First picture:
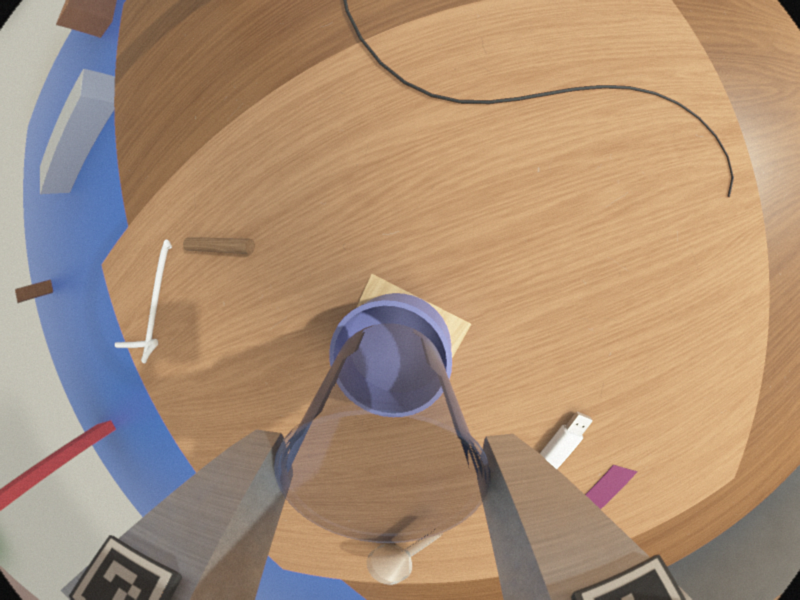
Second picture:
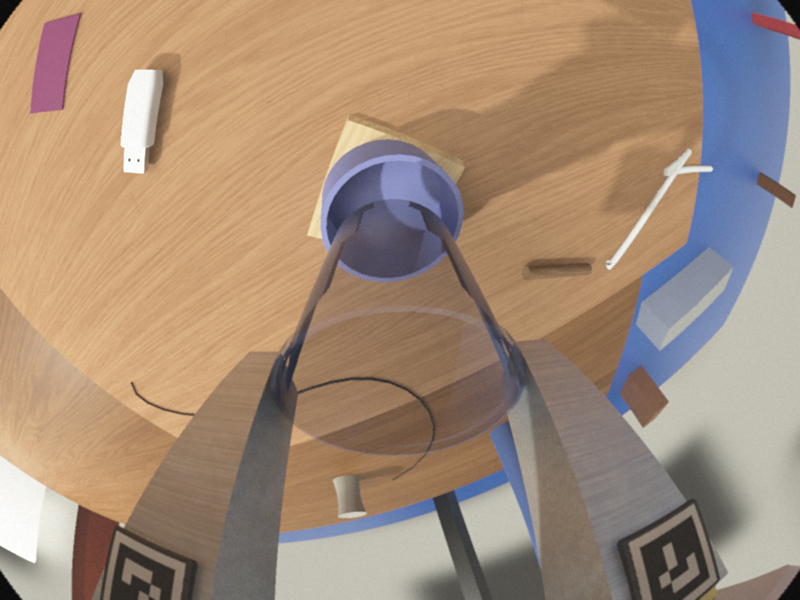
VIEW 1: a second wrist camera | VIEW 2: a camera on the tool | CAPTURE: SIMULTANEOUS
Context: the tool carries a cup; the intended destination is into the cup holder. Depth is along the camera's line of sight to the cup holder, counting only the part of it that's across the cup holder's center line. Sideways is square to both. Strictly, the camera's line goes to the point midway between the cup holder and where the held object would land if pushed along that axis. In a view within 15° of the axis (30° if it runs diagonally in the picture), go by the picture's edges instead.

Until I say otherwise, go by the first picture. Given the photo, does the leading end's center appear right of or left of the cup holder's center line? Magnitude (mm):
2.3 mm right
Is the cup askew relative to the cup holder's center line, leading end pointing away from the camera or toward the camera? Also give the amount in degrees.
2° toward
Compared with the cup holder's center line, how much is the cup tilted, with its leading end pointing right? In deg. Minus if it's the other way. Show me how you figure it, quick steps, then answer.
Leading end at [389, 373]
50 mm back along its center line: [382, 468]
If it were straight, that would be at [350, 449]
The difference has a component of 37.6 px right
At about 4.05 px/mm, that's 37.6 / 4.05 = 9.3 mm
Its rear end leans asin(9.3 / 50) = 11° that way, so its leading end points left
So: -11
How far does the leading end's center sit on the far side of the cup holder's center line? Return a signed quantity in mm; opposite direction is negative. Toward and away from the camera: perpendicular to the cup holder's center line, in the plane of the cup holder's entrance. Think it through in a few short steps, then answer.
The first picture: leading end at [389, 373], cup holder at [388, 362]
The second picture: leading end at [393, 257], cup holder at [394, 225]
Let g be the gap along the axis, d the offset away from the first picture's camera, and s the offset to the right in the first picture
s ≈ 2.3 mm
In the first picture it looks 3.6 mm out along the axis: 0.4 g + 0.92 d - 0.02 s = 3.6
In the second picture it looks 10.2 mm out along the axis: 0.51 g - 0.64 d - 0.57 s = 10.2
Solving: g = 17.8 mm, d = -3.8 mm
So: -3.8
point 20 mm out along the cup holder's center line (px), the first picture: [378, 380]
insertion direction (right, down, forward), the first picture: [0.15, -0.15, 0.98]
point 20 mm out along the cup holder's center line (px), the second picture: [405, 253]
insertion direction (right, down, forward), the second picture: [-0.19, -0.68, 0.71]
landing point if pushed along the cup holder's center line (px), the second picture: [385, 231]
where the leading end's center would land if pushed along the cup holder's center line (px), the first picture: [396, 358]
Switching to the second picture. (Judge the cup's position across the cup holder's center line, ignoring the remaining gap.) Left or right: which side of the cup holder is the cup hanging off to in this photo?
left
